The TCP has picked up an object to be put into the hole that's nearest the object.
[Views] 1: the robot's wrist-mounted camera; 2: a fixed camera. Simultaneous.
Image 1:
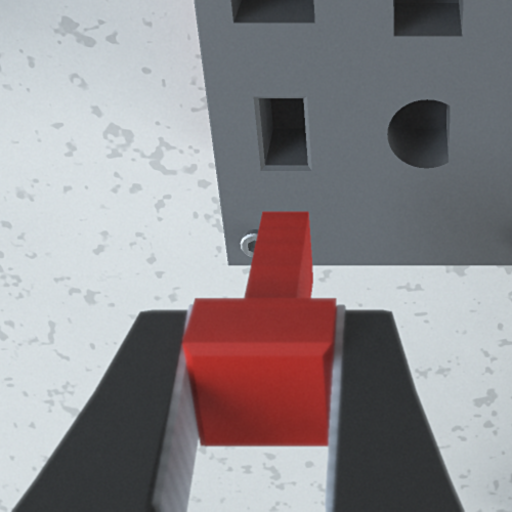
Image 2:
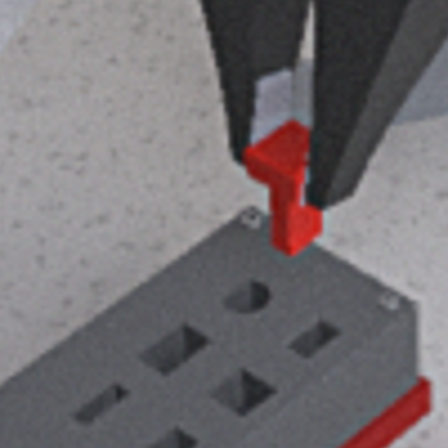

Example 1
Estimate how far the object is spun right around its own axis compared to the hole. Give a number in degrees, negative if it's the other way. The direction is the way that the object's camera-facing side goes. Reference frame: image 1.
0.0
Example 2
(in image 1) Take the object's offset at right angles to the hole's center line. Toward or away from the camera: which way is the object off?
Toward the camera
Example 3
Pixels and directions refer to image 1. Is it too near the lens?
Yes
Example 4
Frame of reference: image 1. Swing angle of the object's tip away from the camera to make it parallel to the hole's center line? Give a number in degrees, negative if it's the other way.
0.0
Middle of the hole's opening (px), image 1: [283, 134]
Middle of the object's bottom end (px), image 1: [288, 246]
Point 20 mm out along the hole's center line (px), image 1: [269, 204]
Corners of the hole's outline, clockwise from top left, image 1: [258, 100], [303, 100], [307, 167], [264, 167]
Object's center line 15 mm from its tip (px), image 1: [276, 318]
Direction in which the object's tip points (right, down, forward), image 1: [0.00, -0.57, 0.82]
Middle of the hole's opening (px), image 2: [313, 337]
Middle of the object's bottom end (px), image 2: [297, 239]
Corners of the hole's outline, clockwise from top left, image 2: [285, 344], [319, 318], [340, 330], [306, 357]
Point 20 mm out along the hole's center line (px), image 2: [310, 278]
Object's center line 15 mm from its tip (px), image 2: [295, 192]
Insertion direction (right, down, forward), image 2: [-0.02, 0.70, 0.71]
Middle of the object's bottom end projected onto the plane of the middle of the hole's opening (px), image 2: [301, 330]
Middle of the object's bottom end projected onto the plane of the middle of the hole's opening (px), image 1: [307, 134]
